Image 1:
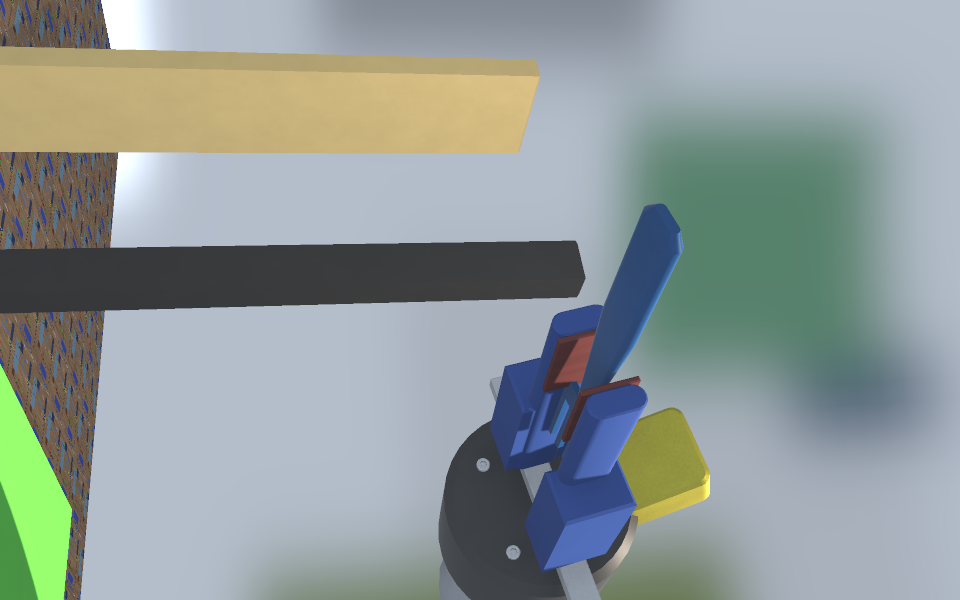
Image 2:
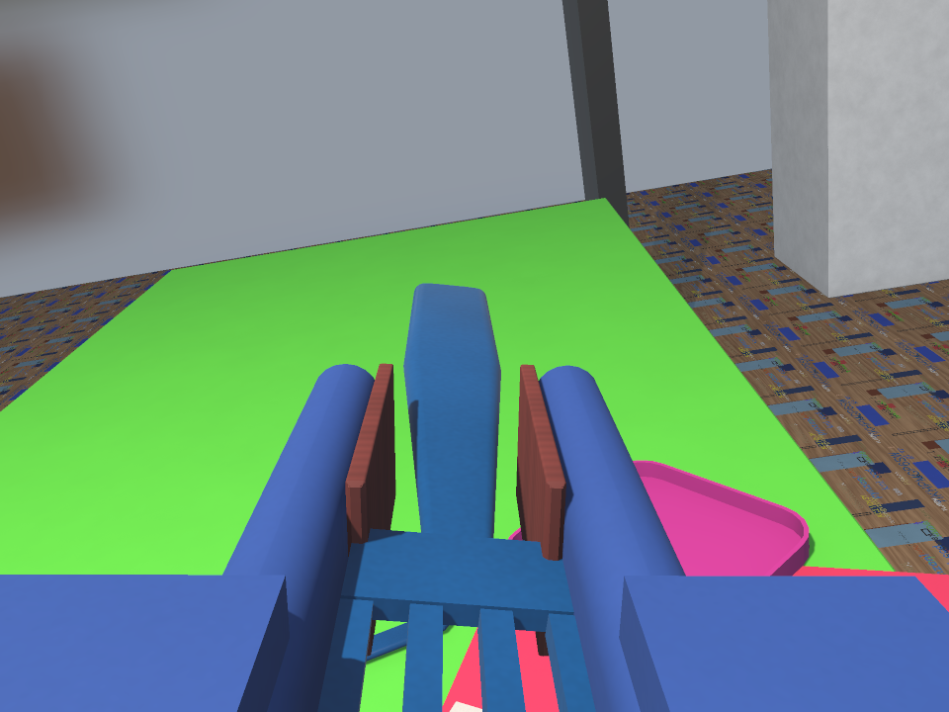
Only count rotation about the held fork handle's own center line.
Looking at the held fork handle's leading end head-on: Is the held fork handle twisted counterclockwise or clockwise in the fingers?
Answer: Counterclockwise
